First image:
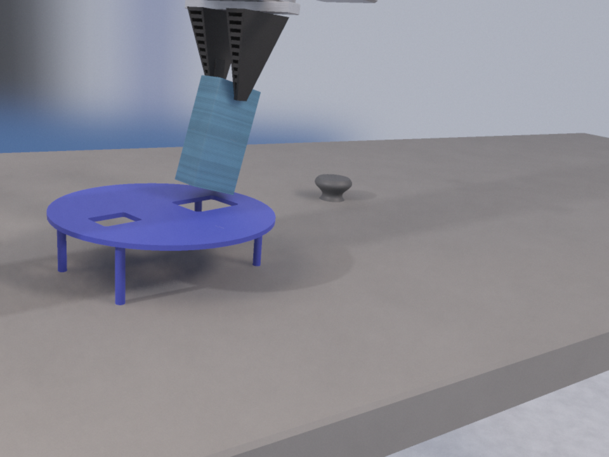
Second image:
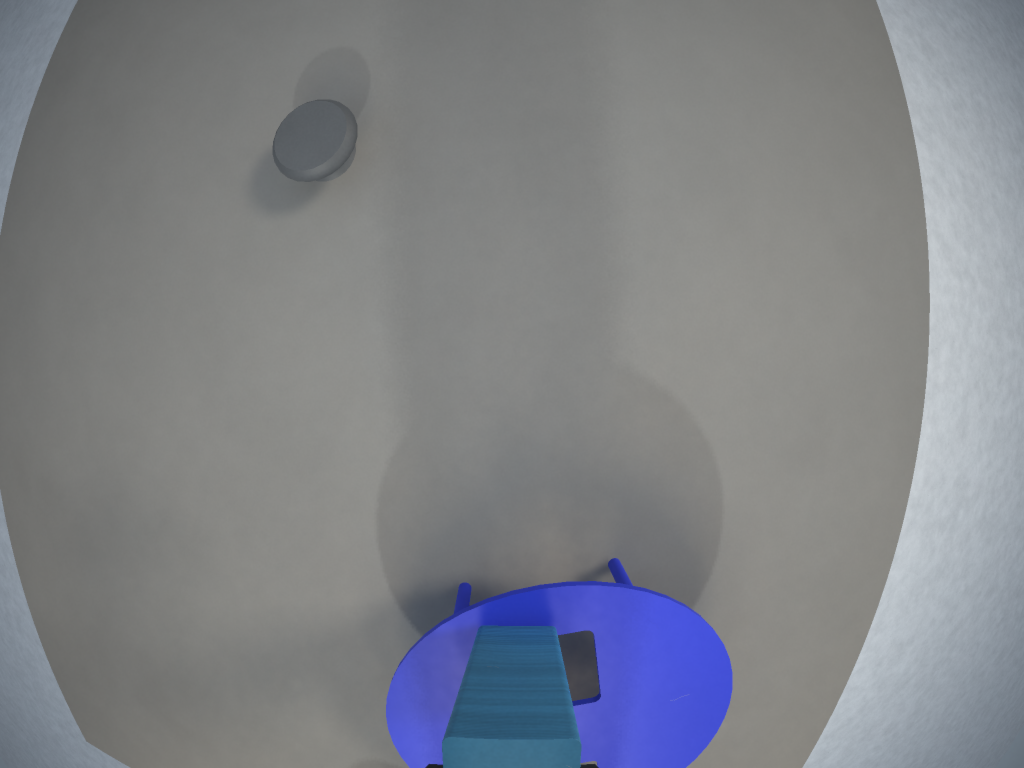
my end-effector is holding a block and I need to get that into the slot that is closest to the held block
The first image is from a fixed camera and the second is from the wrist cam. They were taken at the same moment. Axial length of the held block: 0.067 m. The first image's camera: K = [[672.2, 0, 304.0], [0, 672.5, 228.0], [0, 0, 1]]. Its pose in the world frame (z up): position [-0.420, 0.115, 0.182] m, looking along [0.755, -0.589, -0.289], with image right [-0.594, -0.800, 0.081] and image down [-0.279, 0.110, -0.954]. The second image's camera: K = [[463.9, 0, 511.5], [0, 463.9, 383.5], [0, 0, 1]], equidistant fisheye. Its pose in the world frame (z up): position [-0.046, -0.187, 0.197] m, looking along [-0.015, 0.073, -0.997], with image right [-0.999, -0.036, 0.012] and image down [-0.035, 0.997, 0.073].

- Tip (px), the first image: (204, 187)
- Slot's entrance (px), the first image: (205, 203)
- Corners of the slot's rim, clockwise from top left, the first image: (170, 202), (212, 195), (240, 204), (197, 212)
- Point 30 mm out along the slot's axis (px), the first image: (207, 155)
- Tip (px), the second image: (517, 671)
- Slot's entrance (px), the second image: (558, 674)
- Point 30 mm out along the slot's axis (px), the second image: (569, 736)
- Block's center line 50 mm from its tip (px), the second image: (513, 757)
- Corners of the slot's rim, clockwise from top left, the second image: (511, 642), (593, 628), (601, 700), (527, 713)
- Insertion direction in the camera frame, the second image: [-0.01, -0.07, 1.00]
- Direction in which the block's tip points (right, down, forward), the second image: [0.03, 0.20, 0.98]
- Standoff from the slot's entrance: 6 mm
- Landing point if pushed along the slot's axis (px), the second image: (516, 659)
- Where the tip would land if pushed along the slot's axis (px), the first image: (203, 196)
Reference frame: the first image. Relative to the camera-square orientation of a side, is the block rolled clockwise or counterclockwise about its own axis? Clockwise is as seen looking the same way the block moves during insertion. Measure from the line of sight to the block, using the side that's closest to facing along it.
Counterclockwise
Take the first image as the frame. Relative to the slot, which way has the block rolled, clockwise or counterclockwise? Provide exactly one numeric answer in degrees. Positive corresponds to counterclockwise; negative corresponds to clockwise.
-9
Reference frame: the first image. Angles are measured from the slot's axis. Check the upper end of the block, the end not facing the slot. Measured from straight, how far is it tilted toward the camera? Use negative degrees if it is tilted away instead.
-10°
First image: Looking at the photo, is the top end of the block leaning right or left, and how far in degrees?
Right, 12°
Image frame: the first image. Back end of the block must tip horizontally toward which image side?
Left
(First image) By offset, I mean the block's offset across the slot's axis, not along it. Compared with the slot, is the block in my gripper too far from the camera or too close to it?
It's too far from the camera.
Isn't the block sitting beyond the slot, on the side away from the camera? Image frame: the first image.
Yes
